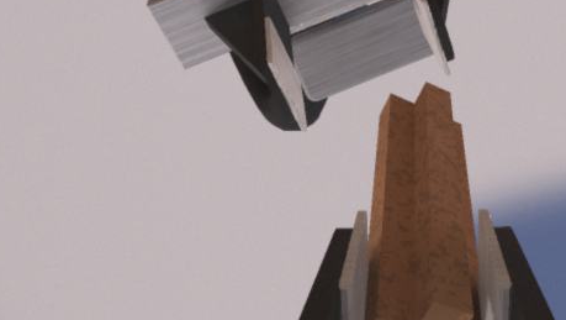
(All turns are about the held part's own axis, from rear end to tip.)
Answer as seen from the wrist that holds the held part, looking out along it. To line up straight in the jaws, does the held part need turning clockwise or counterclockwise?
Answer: Counterclockwise
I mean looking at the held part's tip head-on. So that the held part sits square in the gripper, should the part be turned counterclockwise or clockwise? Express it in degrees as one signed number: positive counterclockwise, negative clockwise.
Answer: -26
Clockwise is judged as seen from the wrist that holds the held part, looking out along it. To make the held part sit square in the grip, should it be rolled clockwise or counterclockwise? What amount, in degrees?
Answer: Counterclockwise, 26 degrees
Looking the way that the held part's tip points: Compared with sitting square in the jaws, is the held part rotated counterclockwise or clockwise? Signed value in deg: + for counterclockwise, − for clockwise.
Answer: -26
